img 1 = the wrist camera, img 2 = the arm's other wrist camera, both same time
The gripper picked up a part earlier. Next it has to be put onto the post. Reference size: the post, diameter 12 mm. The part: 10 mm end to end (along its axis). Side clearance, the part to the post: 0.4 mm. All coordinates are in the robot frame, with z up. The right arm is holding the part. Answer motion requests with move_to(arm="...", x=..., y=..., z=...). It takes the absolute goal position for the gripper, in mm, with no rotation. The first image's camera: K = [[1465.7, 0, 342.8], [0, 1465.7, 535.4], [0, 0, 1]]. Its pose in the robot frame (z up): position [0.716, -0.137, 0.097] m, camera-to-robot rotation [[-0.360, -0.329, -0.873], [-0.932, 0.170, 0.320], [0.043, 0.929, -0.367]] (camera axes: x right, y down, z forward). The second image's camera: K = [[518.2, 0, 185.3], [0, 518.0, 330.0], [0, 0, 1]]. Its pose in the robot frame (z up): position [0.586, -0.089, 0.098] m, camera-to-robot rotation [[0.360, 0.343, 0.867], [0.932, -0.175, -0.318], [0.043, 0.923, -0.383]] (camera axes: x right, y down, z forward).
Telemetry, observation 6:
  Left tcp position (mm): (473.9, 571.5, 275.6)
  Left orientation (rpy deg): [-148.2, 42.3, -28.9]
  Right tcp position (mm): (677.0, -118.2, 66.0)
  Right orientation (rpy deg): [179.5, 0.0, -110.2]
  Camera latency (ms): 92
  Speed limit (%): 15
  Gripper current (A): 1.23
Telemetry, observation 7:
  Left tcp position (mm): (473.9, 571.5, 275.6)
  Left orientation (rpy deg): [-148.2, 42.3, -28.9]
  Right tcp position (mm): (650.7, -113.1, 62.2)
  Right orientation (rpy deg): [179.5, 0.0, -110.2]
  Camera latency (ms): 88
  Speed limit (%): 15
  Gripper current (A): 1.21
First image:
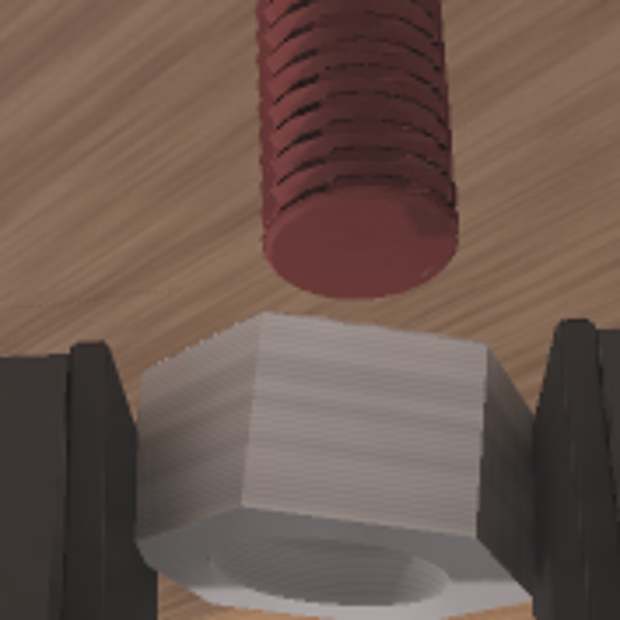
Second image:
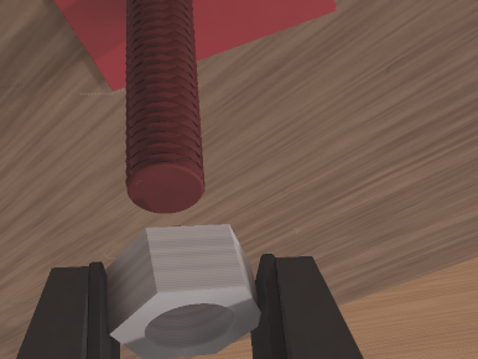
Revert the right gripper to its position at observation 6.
move_to(arm="right", x=677.0, y=-118.2, z=66.0)
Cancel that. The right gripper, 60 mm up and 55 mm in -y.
move_to(arm="right", x=650.7, y=-168.1, z=122.2)
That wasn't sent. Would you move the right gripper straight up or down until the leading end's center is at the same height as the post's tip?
move_to(arm="right", x=650.7, y=-113.1, z=51.2)
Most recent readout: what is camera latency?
88 ms
